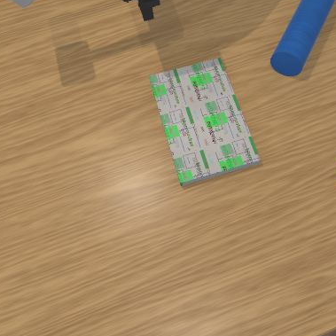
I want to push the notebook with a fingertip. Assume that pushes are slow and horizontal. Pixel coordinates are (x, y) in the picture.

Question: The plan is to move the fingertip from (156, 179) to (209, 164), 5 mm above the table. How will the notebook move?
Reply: It slides, and turns counterclockwise by about 20° (seen from above).
